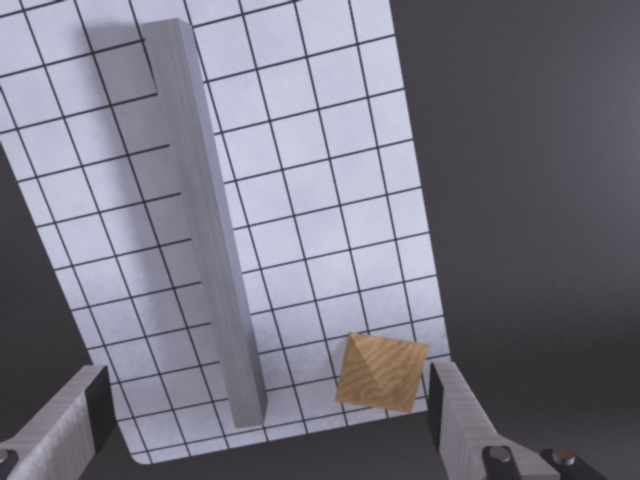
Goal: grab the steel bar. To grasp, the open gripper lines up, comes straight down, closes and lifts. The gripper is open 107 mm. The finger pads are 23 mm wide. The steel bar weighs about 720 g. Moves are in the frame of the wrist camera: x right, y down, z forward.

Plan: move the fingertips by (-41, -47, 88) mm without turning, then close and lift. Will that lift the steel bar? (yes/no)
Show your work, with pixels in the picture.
Open fingertips: (109, 251) and (312, 249)
Their height above the table: 26 mm
Way in: clear.
Between the pads: nothing. They close 2 mm short of it.
Answer: no

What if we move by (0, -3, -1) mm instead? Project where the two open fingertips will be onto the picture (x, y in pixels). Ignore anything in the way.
(112, 386) and (429, 383)

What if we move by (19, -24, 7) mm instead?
(175, 321) and (478, 318)

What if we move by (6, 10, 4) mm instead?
(134, 420) and (442, 417)
